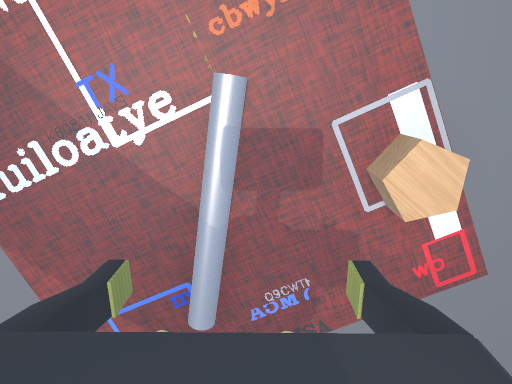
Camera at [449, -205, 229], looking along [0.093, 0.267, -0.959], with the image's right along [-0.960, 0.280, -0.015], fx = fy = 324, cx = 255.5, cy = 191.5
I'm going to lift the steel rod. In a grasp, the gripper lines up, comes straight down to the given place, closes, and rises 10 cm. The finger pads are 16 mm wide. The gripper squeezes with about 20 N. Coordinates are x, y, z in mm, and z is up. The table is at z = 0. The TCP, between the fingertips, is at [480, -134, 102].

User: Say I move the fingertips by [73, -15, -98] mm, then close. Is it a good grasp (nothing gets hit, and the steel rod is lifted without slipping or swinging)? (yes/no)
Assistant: no
